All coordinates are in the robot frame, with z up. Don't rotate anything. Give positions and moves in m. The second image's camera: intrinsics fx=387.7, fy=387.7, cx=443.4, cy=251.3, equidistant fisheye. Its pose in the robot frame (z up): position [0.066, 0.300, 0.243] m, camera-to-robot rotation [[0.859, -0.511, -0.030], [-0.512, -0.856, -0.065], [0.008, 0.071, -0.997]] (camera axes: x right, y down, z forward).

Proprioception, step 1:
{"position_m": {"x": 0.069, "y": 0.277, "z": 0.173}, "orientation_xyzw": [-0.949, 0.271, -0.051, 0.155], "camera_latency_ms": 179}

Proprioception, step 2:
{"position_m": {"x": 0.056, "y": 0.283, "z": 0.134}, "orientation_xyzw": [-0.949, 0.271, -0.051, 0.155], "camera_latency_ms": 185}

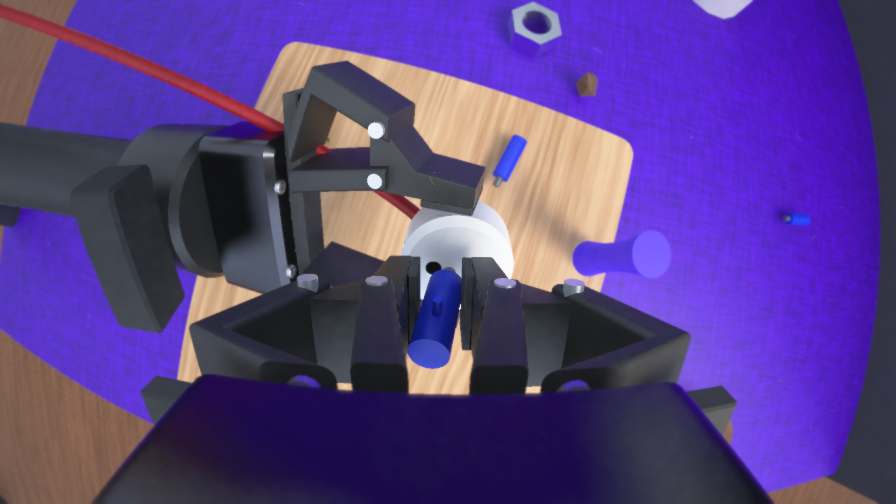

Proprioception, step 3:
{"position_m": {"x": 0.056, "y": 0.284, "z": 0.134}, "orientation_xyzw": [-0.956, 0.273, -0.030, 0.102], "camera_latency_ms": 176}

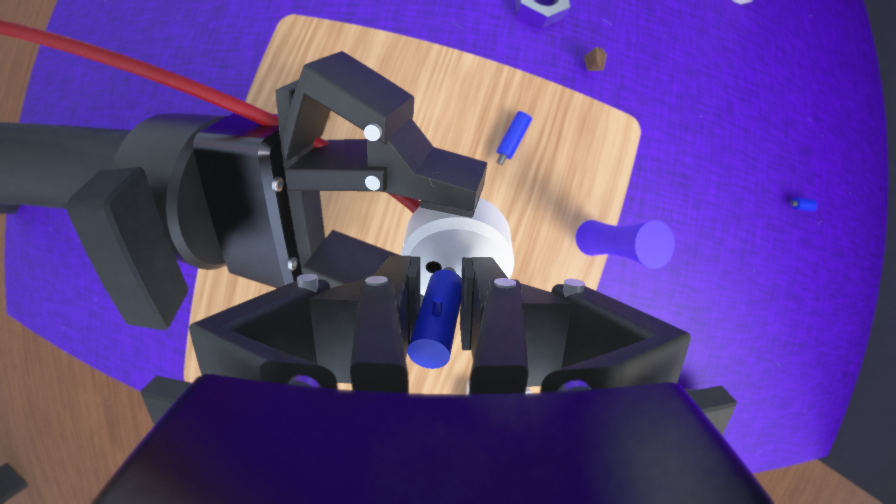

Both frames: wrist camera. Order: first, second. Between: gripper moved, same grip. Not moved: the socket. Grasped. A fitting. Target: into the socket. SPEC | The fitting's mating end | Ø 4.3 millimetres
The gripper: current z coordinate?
0.134
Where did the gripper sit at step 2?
{"x": 0.056, "y": 0.283, "z": 0.134}
